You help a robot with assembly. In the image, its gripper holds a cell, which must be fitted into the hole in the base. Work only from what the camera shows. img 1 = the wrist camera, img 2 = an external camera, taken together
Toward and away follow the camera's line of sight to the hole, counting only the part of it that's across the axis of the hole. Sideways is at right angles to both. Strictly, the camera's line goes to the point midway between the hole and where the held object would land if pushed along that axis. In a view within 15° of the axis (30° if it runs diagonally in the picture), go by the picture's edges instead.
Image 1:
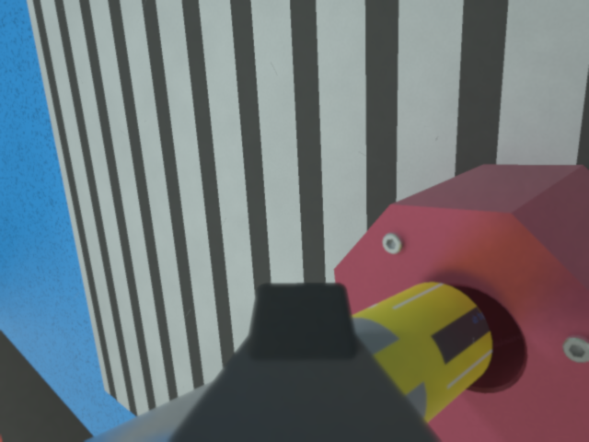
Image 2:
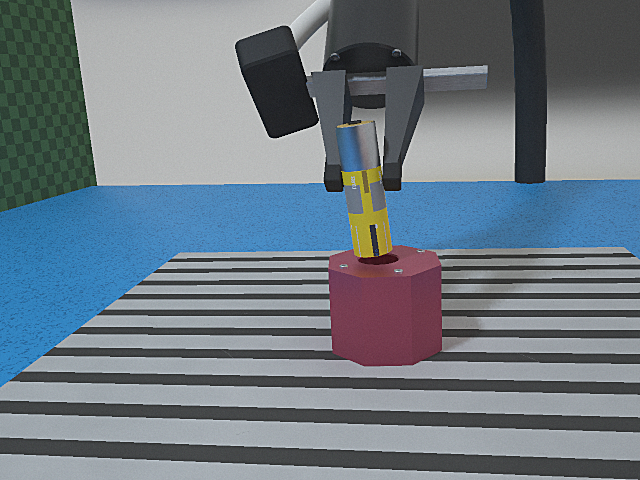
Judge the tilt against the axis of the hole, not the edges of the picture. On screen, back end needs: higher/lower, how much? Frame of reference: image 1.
Lower, 5°

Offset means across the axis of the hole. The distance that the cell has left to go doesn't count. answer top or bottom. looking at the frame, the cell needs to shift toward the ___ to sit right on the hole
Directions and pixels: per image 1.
bottom

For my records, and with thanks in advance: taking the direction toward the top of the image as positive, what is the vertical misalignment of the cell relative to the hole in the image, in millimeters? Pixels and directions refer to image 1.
+4.1 mm
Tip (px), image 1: (440, 333)
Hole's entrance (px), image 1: (466, 338)
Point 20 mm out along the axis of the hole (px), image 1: (416, 387)
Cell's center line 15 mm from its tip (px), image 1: (399, 359)
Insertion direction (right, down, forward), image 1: [0.68, -0.26, 0.69]
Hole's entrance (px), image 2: (378, 258)
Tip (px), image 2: (373, 251)
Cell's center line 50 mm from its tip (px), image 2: (360, 161)
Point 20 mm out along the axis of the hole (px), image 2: (377, 223)
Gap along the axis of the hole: 4.8 mm
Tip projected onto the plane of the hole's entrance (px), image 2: (373, 260)
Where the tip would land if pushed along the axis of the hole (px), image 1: (451, 323)
